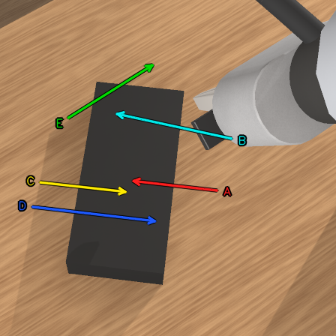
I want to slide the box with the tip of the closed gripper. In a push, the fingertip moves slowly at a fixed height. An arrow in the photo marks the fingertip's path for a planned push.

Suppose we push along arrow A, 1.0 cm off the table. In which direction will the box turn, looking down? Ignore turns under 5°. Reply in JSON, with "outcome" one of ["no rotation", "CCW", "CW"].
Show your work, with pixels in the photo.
The push goes from (216, 190) to (133, 181).
In the photo, it goes mostly left.
The center of mass is at (128, 179).
The push's line passes through the center of mass.
Pushing left, through the center of mass, slides it with almost no turn.
Answer: {"outcome": "no rotation"}
